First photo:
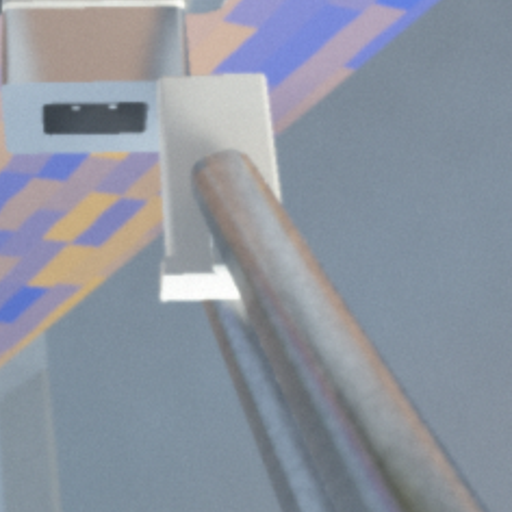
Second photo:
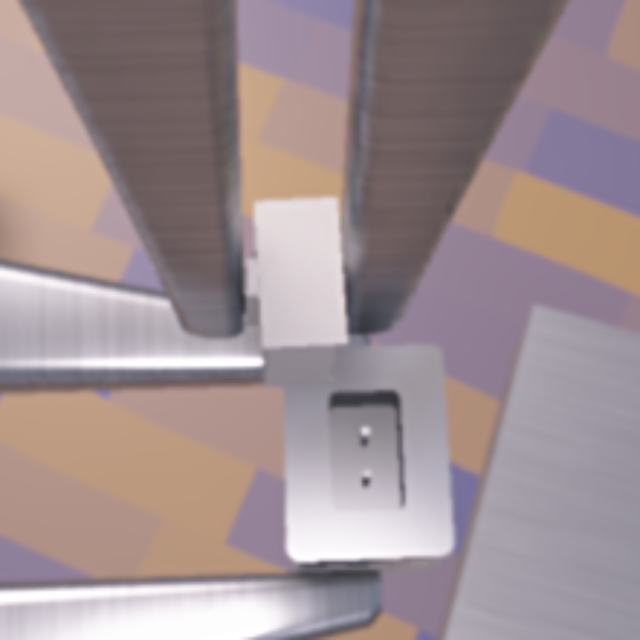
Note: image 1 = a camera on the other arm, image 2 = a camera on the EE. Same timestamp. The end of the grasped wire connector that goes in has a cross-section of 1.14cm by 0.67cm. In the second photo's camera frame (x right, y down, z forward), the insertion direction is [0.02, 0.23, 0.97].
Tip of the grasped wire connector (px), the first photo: [209, 88]
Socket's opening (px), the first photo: [95, 118]
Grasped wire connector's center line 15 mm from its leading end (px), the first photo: [221, 218]
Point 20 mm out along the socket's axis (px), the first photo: [101, 286]
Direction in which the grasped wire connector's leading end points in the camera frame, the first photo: [-0.02, -0.85, 0.52]
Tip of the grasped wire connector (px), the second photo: [293, 330]
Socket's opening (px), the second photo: [366, 450]
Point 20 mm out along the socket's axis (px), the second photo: [372, 416]
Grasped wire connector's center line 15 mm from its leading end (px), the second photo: [298, 292]
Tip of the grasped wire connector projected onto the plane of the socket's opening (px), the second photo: [293, 330]
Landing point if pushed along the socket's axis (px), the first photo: [208, 86]
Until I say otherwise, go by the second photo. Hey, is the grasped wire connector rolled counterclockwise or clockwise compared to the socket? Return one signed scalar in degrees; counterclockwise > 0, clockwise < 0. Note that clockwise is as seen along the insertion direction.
1.6
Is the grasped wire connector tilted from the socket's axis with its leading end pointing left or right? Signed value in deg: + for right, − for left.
-2.6
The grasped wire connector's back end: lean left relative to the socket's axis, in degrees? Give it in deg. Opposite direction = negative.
-2.6
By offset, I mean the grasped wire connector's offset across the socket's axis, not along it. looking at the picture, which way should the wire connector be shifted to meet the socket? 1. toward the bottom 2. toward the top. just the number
1
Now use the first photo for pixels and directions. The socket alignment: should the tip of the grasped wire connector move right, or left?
Left
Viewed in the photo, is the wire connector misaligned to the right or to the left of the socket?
Right
